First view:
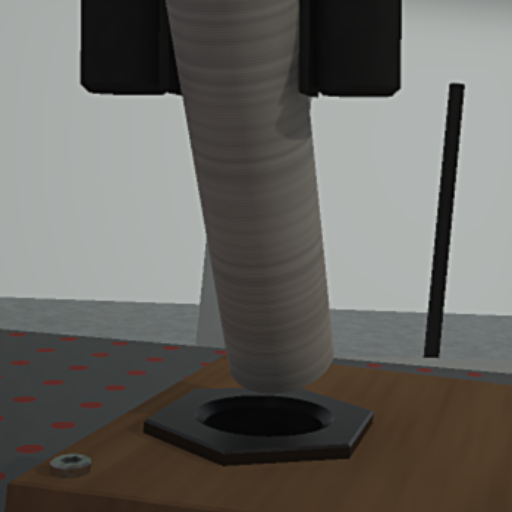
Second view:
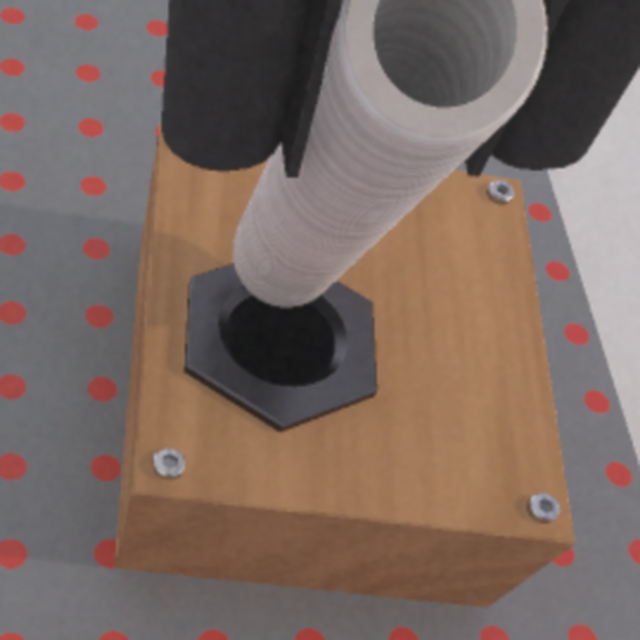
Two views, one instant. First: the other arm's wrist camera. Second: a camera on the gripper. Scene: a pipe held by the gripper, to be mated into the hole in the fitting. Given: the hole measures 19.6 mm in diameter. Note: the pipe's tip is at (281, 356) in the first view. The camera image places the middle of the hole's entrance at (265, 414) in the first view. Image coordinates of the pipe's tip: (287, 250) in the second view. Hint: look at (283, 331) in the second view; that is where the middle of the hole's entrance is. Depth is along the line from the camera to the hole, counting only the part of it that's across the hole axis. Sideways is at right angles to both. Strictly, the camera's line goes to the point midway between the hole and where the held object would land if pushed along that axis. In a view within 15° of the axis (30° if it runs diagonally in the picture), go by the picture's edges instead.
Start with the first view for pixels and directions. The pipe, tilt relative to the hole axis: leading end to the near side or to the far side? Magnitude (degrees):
far side, 27°
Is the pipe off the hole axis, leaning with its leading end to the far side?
yes
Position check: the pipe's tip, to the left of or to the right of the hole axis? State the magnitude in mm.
right, 1.8 mm
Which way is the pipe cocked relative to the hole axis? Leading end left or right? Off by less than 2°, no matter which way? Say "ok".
right
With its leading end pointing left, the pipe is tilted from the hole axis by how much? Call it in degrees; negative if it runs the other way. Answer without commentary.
-10
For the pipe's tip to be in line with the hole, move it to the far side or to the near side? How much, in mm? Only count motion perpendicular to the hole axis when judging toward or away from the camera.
near side, 11.1 mm
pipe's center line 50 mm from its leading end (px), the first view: (247, 103)
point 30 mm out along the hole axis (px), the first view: (283, 234)
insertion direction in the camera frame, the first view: [-0.09, 1.00, -0.02]
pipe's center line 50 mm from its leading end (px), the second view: (371, 133)
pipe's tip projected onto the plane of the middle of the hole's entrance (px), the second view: (276, 279)
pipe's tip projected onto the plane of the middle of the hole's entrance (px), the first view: (277, 396)
